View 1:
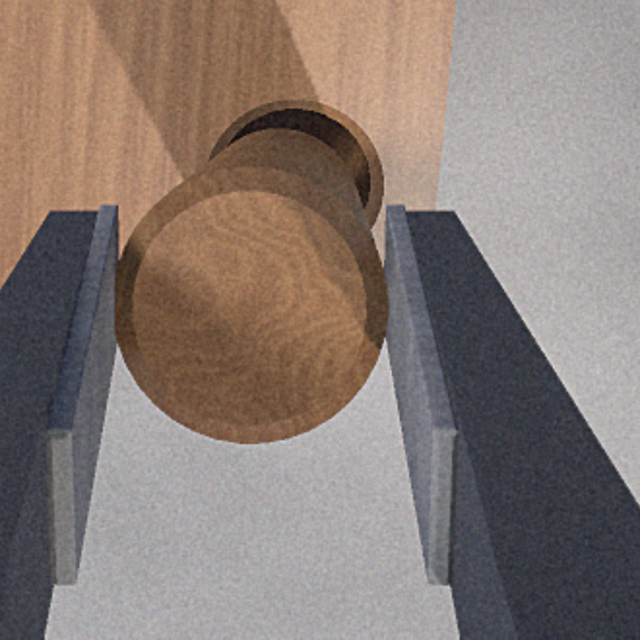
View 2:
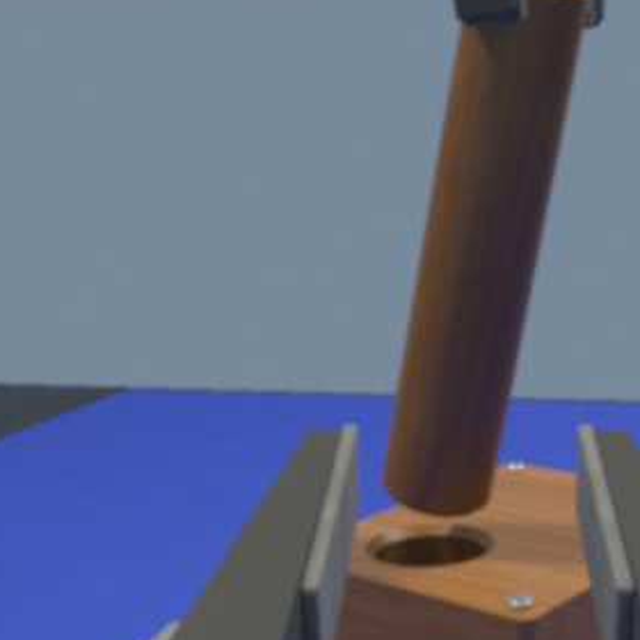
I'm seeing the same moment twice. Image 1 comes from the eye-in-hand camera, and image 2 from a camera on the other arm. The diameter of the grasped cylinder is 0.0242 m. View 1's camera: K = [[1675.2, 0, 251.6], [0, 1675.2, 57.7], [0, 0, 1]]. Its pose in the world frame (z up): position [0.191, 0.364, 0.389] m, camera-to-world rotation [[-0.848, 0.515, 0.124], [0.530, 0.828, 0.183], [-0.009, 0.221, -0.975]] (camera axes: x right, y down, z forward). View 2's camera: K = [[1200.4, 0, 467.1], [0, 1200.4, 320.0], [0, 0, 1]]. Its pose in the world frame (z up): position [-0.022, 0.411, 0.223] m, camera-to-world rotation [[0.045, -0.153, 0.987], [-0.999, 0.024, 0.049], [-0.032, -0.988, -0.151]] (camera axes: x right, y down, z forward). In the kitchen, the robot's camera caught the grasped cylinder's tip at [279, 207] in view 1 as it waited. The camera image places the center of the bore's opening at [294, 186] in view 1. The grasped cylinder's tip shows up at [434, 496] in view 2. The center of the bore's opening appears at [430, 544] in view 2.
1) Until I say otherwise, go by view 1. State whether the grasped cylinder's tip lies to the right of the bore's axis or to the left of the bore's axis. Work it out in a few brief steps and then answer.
Tip at [279, 207], bore at [294, 186]
Gap along the axis ≈ 10.0 mm
Pushed straight in, it lands at [278, 187]
Its miss has a component of 15.4 px to the left
Scale that way ≈ 6.33 px/mm
Offset = 15.4 / 6.33 = 2.4 mm
Answer: left
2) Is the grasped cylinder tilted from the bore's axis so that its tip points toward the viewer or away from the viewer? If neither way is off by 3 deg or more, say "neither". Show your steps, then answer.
If it were straight, the grasped cylinder would be seen about 18° from end-on
It's seen about 5° from end-on
Its tail end leans 18 - 5 = 13° toward the viewer, so its tip points away from the viewer
Answer: away
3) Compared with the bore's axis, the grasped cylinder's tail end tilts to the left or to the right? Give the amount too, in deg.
1 deg left
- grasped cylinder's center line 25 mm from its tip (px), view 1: [274, 221]
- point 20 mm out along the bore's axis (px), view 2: [426, 455]
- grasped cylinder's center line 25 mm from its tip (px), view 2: [454, 389]
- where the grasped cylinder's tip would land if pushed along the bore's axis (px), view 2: [436, 541]
